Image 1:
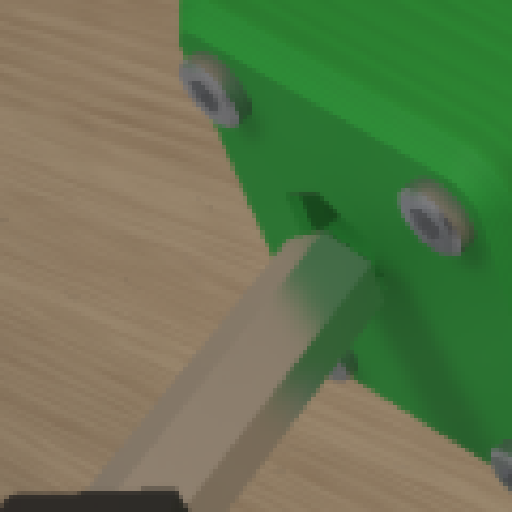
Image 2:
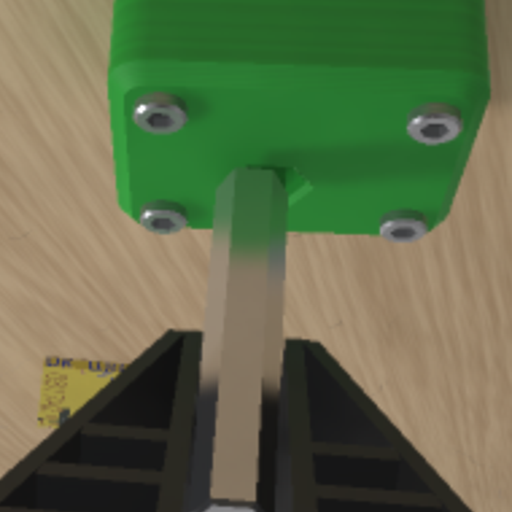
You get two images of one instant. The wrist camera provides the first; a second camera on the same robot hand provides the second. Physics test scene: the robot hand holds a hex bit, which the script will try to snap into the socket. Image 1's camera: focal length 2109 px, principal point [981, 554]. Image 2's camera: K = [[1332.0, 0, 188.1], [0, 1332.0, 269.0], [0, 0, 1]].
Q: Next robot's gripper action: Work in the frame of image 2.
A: Tilt the hex bit's back end 16° away from the camera, pivoting on its tip. Shift the hex bit 1.8 mm right and 3.9 mm away from the camera. Then guide it straight in.
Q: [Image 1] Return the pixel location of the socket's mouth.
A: [335, 241]
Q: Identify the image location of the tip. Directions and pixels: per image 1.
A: [339, 266]
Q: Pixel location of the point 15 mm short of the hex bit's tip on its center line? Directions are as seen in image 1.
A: [222, 417]
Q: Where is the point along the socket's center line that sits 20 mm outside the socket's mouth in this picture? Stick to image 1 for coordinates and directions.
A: [122, 417]
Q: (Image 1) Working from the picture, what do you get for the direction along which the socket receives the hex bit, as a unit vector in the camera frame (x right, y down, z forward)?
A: [0.59, -0.67, 0.45]
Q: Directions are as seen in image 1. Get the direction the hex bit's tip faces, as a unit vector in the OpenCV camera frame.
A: [0.35, -0.75, 0.56]
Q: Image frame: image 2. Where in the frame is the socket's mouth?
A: [268, 186]
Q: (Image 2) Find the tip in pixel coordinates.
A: [252, 188]
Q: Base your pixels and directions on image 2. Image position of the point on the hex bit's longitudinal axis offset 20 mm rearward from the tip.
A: [243, 330]
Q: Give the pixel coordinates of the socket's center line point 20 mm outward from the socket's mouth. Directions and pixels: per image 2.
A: [266, 352]
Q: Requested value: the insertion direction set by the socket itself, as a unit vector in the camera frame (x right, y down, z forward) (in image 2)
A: [0.04, -0.89, 0.45]
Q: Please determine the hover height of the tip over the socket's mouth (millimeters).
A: 2.6
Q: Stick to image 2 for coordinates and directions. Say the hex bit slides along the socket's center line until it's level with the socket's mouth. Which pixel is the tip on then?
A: [252, 167]
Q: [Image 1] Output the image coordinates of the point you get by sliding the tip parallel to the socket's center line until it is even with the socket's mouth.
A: [365, 244]
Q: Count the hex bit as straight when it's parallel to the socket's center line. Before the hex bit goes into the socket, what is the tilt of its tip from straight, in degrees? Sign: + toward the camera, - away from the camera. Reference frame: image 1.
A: -12°
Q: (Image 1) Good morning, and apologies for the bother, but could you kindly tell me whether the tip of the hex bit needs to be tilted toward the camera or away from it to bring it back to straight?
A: Toward
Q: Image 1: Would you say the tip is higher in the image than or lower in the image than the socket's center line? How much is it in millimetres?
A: 1.5 mm lower
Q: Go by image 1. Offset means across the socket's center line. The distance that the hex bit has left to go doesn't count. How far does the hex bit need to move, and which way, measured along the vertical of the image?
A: 1.5 mm toward the top
